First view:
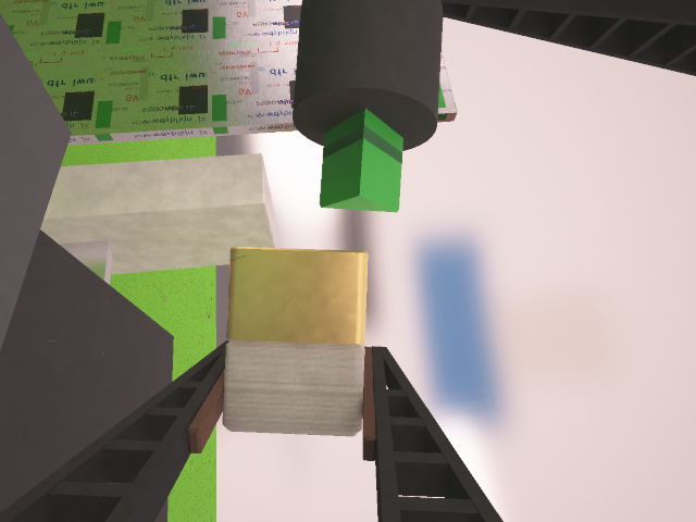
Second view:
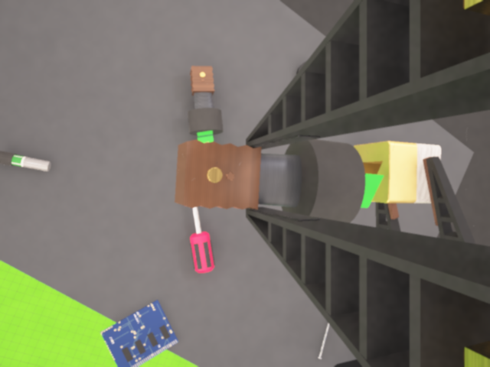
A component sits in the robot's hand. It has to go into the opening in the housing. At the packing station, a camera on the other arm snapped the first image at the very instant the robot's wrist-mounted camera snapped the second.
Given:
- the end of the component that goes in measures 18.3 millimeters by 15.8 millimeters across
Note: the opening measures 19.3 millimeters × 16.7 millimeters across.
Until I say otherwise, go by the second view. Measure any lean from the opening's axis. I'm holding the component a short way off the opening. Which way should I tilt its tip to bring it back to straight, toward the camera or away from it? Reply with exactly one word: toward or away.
toward
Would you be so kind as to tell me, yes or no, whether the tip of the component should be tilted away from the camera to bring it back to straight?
No
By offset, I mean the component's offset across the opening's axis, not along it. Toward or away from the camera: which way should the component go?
Away from the camera
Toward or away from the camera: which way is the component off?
Toward the camera
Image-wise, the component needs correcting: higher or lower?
Higher
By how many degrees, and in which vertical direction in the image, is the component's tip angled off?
2.1° down
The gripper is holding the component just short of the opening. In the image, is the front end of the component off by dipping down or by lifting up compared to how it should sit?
down
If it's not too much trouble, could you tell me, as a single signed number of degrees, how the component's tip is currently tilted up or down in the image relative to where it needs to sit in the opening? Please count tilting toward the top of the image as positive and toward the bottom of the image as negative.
-2.1°
